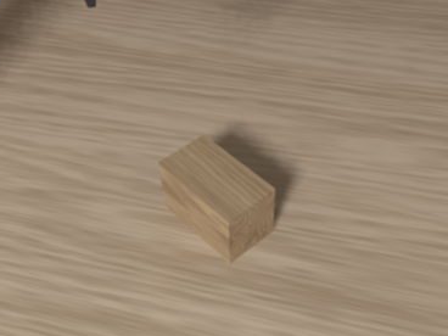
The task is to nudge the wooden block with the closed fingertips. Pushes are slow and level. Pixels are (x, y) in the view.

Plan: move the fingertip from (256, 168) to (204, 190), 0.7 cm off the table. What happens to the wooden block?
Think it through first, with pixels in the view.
In the view, it goes mostly left.
The center of mass is at (216, 197). Projected to the push's height, it's at (217, 212).
The push's line passes above the center of mass.
Pushing left, above the center of mass, turns it counterclockwise.
Answer: It slides, and turns counterclockwise by about 30° (seen from above).
